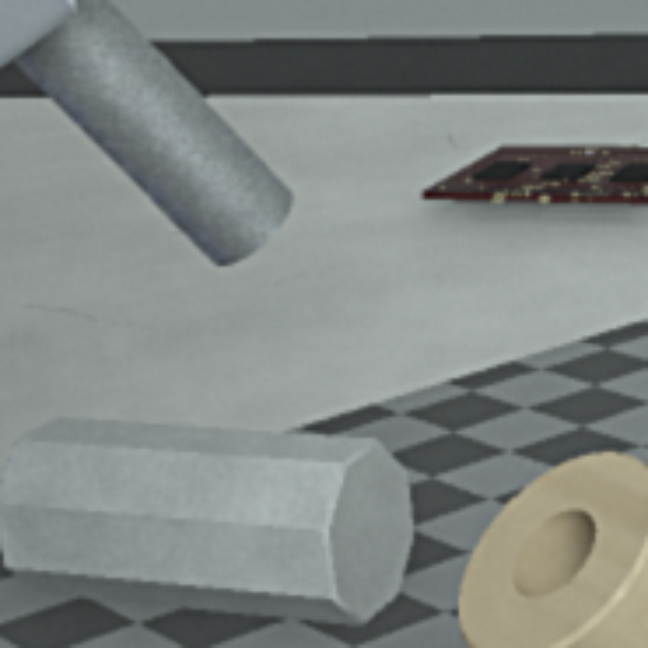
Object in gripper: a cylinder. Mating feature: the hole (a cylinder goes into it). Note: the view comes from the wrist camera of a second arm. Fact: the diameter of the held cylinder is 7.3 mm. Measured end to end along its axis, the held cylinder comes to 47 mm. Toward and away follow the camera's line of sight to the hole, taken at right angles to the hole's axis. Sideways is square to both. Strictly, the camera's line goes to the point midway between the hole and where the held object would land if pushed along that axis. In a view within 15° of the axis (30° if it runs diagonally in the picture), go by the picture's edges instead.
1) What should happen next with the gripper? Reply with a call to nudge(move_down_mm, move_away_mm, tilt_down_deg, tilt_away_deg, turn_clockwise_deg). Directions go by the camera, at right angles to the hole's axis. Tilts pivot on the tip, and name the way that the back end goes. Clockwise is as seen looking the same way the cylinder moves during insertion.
nudge(2.7, -4.5, 3, -2, 0)
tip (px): [252, 226]
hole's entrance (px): [553, 553]
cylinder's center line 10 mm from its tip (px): [154, 125]
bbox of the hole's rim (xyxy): [512, 509, 596, 597]
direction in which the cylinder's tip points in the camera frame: [0.56, 0.62, 0.55]
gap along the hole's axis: 34.2 mm
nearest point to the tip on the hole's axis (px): [246, 275]
